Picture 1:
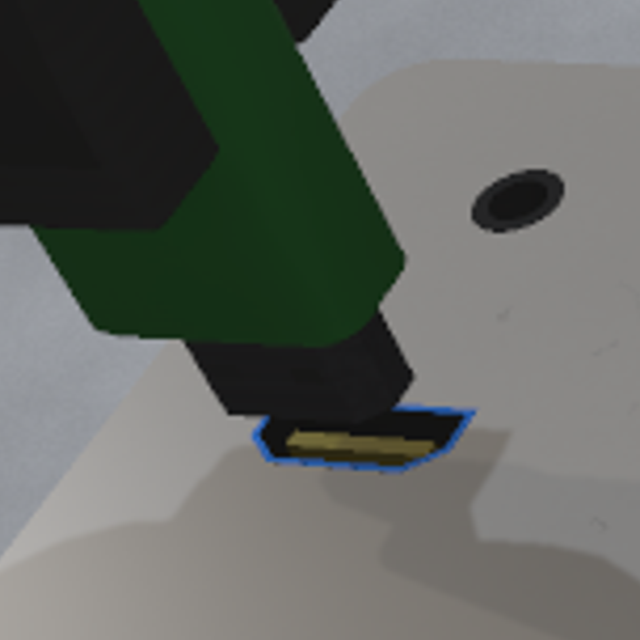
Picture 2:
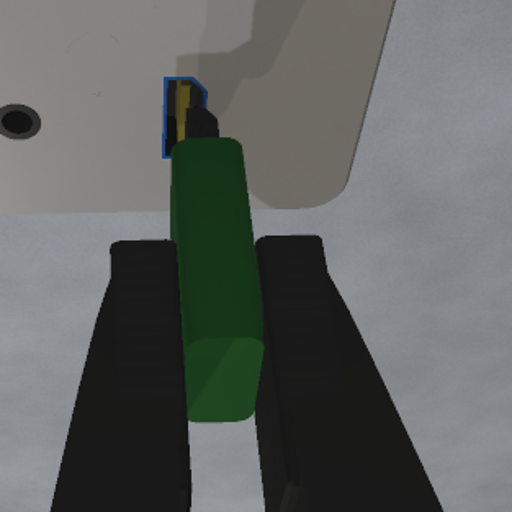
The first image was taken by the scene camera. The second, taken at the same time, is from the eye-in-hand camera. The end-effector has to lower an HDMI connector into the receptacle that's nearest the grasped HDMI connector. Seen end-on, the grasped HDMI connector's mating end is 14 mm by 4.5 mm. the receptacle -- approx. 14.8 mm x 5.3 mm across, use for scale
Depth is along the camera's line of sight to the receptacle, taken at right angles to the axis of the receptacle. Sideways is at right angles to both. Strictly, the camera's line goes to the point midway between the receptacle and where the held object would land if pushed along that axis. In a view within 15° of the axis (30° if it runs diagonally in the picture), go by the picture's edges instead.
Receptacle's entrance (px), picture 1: (355, 435)
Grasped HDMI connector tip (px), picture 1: (310, 398)
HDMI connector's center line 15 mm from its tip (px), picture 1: (210, 224)
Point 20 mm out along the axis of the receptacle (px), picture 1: (227, 206)
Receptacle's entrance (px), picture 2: (184, 119)
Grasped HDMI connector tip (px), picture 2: (200, 143)
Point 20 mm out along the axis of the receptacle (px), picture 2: (192, 221)
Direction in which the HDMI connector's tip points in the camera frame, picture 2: [-0.02, -0.81, 0.58]
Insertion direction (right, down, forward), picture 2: [-0.02, -0.81, 0.58]
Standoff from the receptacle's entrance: 5.3 mm
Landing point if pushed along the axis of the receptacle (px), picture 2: (197, 118)
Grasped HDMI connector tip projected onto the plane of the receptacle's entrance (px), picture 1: (342, 455)
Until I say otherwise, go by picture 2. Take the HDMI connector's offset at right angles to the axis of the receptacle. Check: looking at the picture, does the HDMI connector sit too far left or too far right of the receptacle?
Too far right
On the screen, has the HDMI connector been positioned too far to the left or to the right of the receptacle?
It has been positioned too far to the right.
